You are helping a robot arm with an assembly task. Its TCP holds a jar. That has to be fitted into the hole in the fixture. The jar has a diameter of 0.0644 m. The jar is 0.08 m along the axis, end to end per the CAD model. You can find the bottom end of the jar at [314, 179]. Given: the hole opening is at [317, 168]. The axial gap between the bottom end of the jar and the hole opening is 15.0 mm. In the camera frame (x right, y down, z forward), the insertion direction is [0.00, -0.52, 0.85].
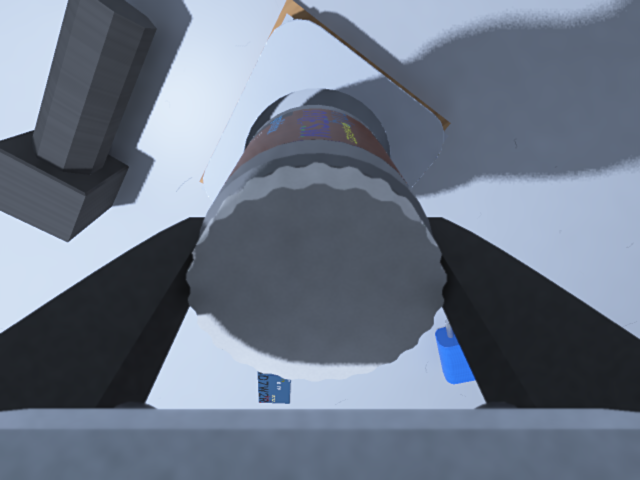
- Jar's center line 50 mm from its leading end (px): [315, 237]
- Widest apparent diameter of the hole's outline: 148 px
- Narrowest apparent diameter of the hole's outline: 143 px
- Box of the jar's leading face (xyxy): [247, 109, 381, 236]
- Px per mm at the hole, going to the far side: 2.0
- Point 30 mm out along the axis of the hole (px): [317, 193]
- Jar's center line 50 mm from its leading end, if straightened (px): [314, 237]
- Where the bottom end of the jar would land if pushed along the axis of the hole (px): [314, 168]
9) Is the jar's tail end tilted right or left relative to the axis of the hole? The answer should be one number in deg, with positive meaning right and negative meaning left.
0
